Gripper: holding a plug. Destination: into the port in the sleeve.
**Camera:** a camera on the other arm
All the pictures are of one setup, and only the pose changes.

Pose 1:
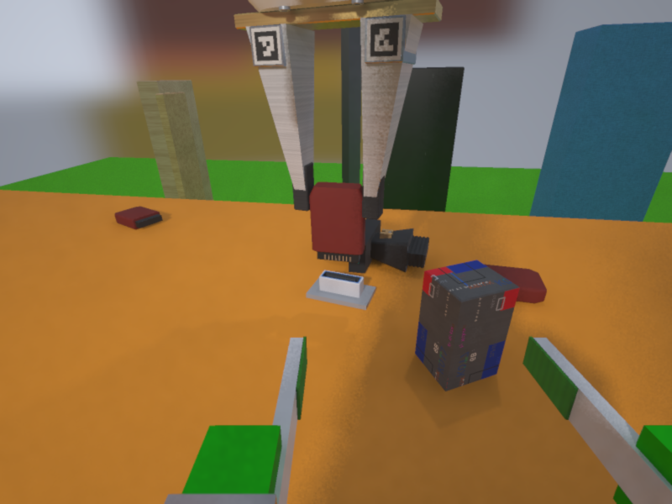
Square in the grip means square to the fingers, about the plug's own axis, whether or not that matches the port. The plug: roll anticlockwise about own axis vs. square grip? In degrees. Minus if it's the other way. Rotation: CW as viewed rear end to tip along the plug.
9
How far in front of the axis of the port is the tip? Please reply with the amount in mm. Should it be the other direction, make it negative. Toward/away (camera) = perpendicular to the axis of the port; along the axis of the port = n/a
20
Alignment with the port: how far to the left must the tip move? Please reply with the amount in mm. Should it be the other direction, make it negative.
-2
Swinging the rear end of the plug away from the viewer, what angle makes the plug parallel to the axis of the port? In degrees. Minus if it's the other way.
2
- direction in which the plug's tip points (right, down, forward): [0.02, 0.88, 0.48]

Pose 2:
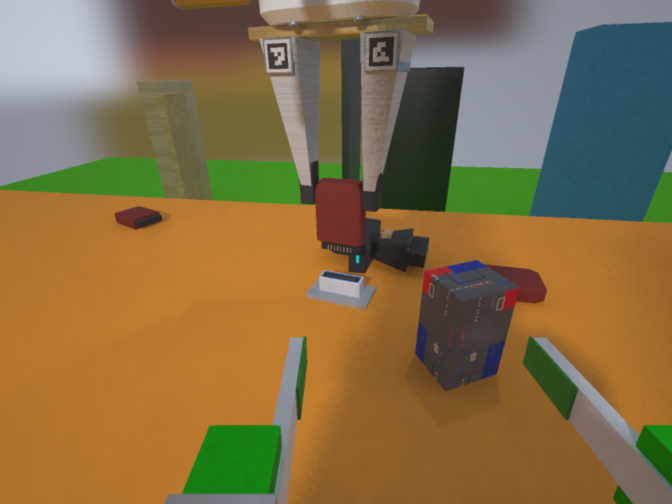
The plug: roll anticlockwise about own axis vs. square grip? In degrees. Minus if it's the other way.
0
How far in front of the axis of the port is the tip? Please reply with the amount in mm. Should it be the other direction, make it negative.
0
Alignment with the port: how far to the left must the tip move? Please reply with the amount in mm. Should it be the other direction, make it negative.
0
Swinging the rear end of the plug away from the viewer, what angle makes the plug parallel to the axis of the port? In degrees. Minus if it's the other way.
0
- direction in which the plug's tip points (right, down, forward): [0.02, 0.89, 0.45]

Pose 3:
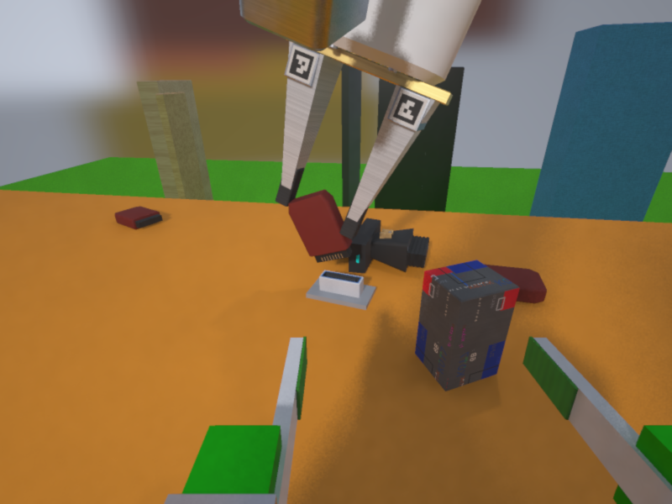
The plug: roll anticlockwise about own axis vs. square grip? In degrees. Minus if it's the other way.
5
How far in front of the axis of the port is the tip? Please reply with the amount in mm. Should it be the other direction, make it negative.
-4
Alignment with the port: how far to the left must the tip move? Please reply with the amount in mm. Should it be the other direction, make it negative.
-5
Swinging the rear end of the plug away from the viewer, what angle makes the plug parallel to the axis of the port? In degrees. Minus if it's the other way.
-2
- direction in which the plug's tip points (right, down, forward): [0.38, 0.84, 0.39]

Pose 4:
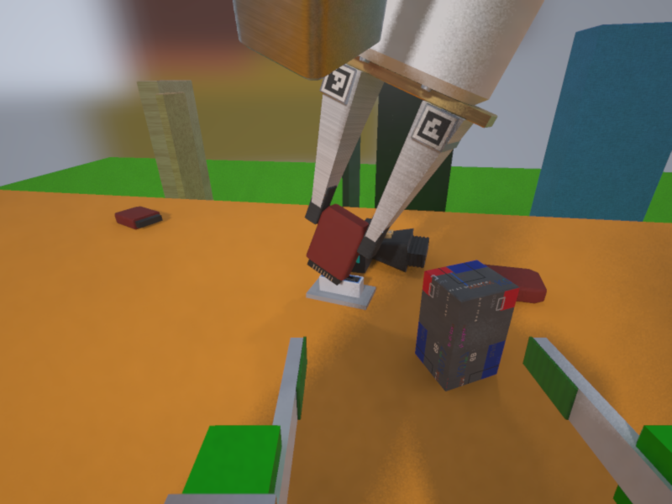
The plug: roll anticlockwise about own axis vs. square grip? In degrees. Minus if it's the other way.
0
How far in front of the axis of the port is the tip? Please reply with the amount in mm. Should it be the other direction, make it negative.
6
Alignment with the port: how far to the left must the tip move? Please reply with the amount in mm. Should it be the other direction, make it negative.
-12
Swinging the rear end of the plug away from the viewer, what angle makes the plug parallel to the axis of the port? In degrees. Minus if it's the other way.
7
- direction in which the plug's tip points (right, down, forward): [-0.34, 0.79, 0.51]

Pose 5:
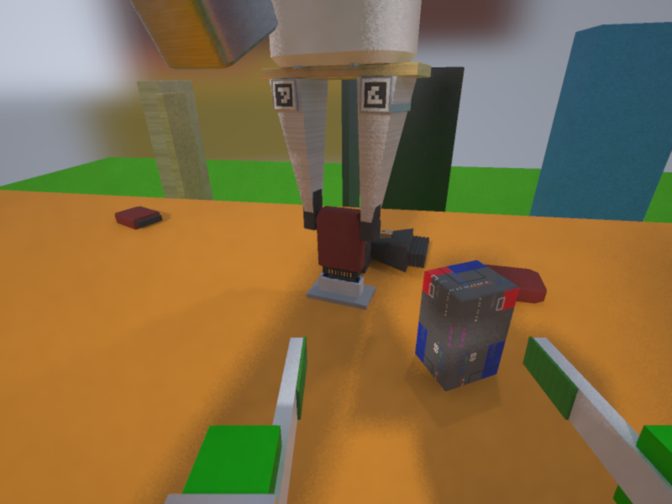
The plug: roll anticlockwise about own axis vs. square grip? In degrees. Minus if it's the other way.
8
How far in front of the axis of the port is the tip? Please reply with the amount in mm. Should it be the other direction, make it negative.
0
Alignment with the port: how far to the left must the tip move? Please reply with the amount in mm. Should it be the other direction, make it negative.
0
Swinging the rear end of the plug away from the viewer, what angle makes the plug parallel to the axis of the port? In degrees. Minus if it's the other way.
0
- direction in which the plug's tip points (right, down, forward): [0.02, 0.89, 0.45]
